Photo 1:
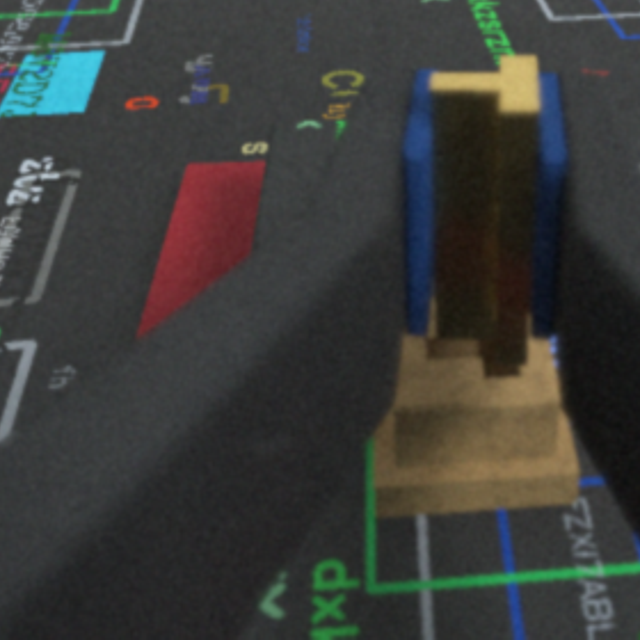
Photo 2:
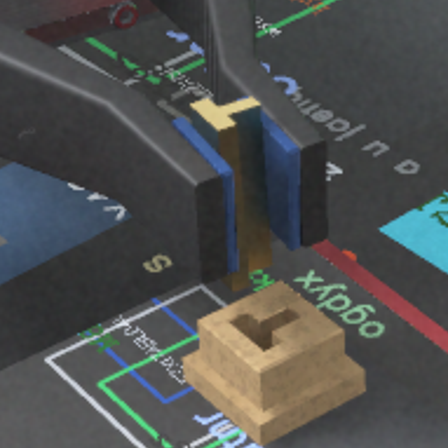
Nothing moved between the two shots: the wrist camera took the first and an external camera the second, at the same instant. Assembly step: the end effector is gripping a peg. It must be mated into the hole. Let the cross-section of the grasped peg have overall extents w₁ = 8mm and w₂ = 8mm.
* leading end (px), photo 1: [481, 330]
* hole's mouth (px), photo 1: [470, 345]
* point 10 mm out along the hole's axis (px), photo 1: [472, 264]
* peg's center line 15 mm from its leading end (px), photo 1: [482, 196]
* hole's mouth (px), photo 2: [270, 323]
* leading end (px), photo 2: [244, 269]
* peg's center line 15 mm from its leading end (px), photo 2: [236, 179]
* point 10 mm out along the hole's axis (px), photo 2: [266, 267]
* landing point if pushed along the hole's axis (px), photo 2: [247, 306]
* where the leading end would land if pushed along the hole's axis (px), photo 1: [479, 385]
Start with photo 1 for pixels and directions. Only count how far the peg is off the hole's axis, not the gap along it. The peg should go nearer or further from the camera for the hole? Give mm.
Further, 5.1 mm.
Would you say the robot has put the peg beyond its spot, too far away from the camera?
No
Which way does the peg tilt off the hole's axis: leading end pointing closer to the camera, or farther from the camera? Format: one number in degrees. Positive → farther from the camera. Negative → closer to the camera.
+3
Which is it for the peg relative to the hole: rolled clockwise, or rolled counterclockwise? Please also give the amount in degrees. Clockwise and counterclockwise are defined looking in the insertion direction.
7° clockwise
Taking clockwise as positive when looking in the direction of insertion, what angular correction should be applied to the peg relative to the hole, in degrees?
-7°
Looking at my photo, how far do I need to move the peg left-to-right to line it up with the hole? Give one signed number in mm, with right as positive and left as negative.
-1.0 mm
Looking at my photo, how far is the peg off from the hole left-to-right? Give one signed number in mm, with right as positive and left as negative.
+1.0 mm
